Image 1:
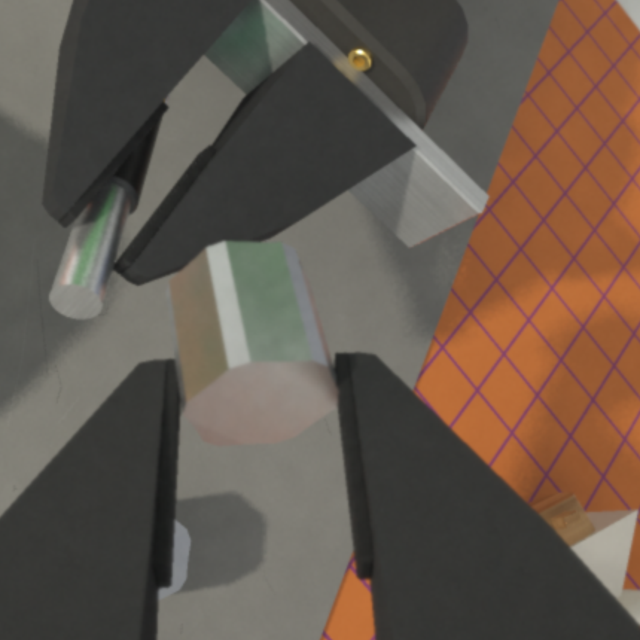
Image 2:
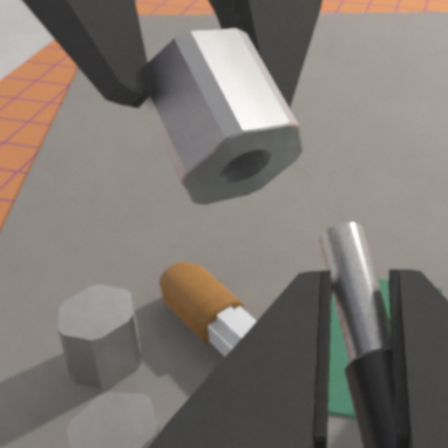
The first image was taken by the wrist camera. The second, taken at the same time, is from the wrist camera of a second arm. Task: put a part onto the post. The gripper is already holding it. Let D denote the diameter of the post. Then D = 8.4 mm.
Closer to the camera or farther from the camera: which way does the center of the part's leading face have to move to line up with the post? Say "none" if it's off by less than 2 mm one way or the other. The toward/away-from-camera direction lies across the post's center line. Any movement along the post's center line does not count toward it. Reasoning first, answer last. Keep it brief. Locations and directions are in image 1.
Image 1: leading end at (238, 285), post at (75, 302)
Image 2: leading end at (246, 166), post at (341, 234)
Let g be the gap along the axis, d the offset away from image 1's camera, and s the offset to the right in image 1
s ≈ 23.3 mm
In image 1 it looks -8.7 mm out along the axis: 0.78 g + 0.62 d - 0.06 s = -8.7
In image 2 it looks 14.3 mm out along the axis: 0.89 g - 0.39 d + 0.24 s = 14.3
Solving: g = 3.0 mm, d = -15.5 mm
Answer: Farther
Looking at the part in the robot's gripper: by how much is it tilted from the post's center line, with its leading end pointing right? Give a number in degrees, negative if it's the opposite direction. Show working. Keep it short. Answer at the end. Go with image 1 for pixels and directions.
Leading end at (238, 285)
20 mm back along its center line: (263, 403)
If it were straight, that would be at (221, 399)
The difference has a component of 41.8 px right
At about 7.59 px/mm, that's 41.8 / 7.59 = 5.5 mm
Its rear end leans asin(5.5 / 20) = 16° that way, so its leading end points left
Answer: -16
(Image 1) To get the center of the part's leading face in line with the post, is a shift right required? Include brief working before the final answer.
Leading end at (238, 285), post at (75, 302)
Gap along the axis ≈ 2.9 mm
Pushed straight on, it lands at (240, 270)
Its miss has a component of 153.3 px right
Scale that way ≈ 6.58 px/mm
Offset = 153.3 / 6.58 = 23.3 mm
Answer: No
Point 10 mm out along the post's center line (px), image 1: (59, 352)
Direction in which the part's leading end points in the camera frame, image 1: [-0.19, -0.71, 0.68]
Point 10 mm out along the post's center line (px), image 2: (329, 189)
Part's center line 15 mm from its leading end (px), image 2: (208, 94)
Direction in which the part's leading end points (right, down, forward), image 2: [0.49, 0.77, -0.42]
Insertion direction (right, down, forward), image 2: [0.27, 0.77, -0.58]
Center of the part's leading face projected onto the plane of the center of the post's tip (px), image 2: (249, 181)
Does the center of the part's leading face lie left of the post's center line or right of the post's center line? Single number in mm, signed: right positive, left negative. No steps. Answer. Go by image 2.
-13.0
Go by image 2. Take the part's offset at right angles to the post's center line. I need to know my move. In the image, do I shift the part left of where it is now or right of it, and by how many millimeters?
Right of it, 13.0 mm
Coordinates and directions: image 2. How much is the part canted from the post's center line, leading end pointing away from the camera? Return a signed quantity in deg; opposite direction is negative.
8
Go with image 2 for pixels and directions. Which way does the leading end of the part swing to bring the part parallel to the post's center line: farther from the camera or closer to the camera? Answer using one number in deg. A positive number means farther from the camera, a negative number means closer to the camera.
-8
